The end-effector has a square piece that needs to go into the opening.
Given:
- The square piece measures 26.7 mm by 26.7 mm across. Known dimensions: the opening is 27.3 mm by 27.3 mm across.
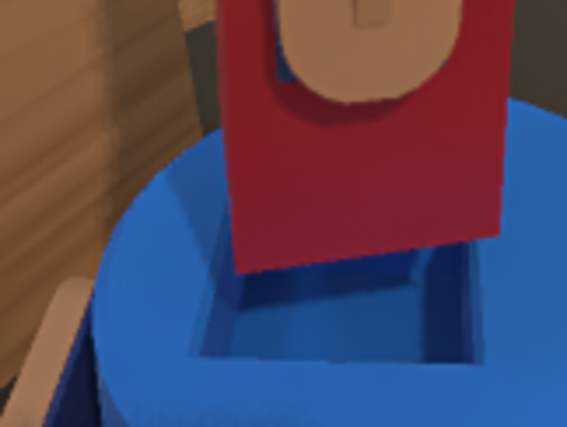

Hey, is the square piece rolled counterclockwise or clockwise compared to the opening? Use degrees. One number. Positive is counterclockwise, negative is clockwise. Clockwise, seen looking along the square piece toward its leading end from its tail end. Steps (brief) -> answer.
Across its leading end, its midline runs from (233, 190) to (459, 161)
Matched to the opening, that would run from (235, 172) to (463, 178)
So it's rolled about 13° counterclockwise
Answer: 13

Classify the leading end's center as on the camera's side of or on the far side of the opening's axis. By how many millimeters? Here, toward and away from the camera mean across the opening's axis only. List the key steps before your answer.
Leading end at (349, 175), opening at (345, 254)
Gap along the axis ≈ 7.6 mm
Pushed straight in, it lands at (349, 230)
Its miss has a component of 23.8 px away from the camera
Scale that way ≈ 6.28 px/mm
Offset = 23.8 / 6.28 = 3.8 mm
Answer: 3.8 mm to the far side

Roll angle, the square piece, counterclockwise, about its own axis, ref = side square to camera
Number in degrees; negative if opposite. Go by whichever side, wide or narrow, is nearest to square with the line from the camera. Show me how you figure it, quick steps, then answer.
Across its leading end, its midline runs from (233, 190) to (459, 161)
Square to the camera, that would run from (234, 177) to (462, 173)
So it's rolled about 10° counterclockwise
Answer: 10

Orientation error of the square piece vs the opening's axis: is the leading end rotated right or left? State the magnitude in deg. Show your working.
Leading end at (349, 175)
10 mm back along its center line: (349, 98)
If it were straight, that would be at (349, 98)
The difference has a component of 0.0 px right
At about 9.29 px/mm, that's 0.0 / 9.29 = 0.0 mm
Its tail end leans asin(0.0 / 10) = 0° that way
Answer: 0°

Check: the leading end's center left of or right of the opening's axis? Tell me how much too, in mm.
0.4 mm right

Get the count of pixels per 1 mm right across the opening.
9.1
